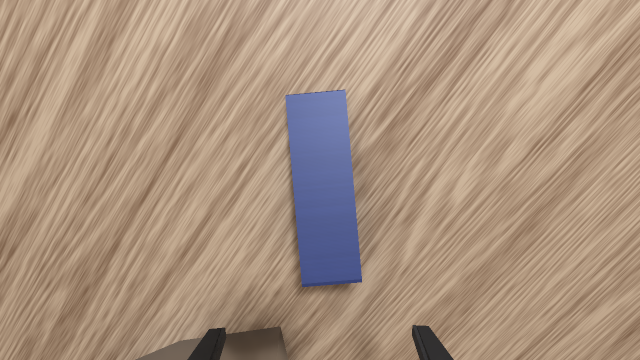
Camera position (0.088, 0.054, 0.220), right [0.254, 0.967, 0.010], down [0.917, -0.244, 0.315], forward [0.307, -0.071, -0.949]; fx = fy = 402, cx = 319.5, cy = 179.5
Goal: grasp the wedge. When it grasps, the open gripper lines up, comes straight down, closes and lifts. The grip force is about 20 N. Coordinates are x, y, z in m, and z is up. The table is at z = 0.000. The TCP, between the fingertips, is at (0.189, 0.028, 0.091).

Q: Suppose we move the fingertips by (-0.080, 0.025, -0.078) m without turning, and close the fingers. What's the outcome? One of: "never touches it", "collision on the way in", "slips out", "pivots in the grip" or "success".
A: never touches it
